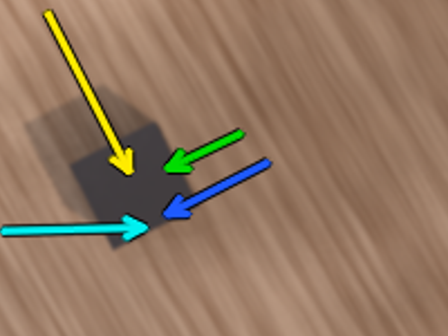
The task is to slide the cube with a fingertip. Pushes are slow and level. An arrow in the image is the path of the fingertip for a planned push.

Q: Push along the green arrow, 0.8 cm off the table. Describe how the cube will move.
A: It slides along with almost no turn.
